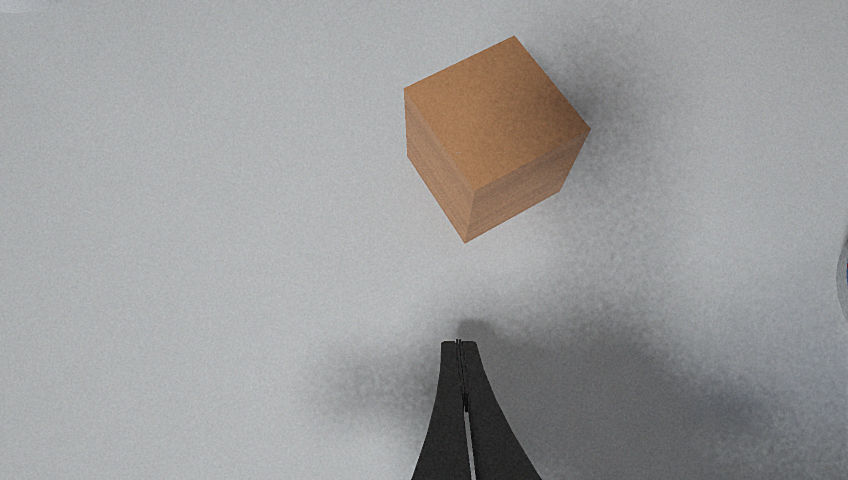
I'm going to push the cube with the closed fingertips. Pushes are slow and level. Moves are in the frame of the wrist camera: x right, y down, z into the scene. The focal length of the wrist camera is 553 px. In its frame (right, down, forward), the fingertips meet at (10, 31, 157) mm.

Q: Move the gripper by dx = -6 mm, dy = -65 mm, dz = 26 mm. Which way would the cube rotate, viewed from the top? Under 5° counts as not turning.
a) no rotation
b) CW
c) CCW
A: b
